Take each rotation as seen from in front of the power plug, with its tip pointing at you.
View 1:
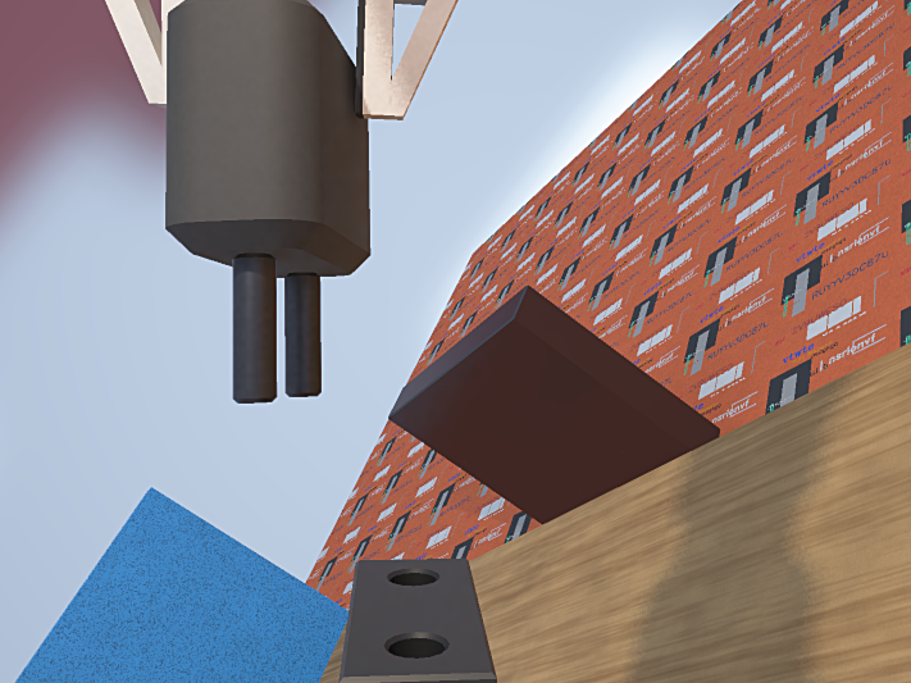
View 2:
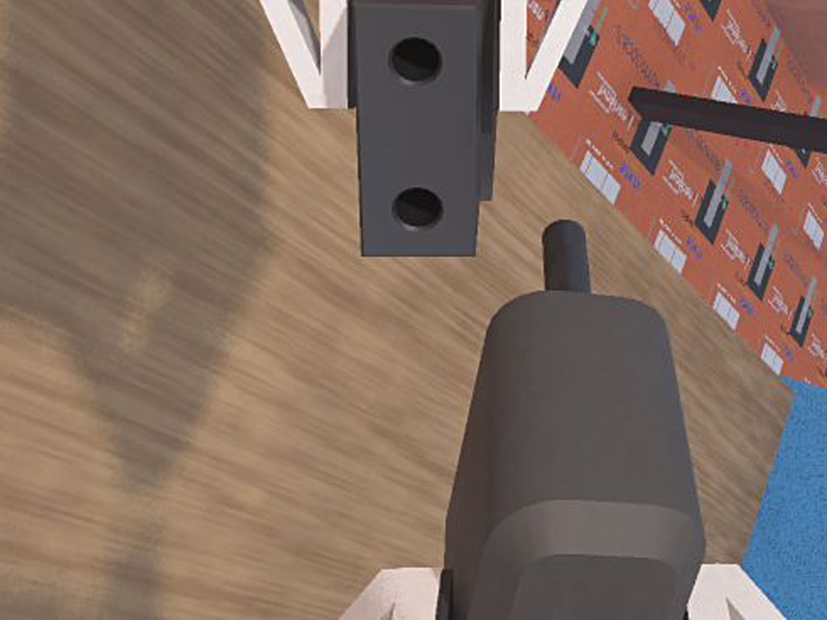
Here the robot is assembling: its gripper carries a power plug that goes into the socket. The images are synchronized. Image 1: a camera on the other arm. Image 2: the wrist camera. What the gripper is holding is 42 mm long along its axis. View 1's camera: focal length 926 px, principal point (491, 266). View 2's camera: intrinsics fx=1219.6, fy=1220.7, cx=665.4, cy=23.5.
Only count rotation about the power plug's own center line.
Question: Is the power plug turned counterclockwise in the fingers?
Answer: yes

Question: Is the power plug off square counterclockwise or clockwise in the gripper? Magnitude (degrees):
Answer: counterclockwise, 9.3 degrees

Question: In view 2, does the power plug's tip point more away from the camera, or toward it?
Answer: away
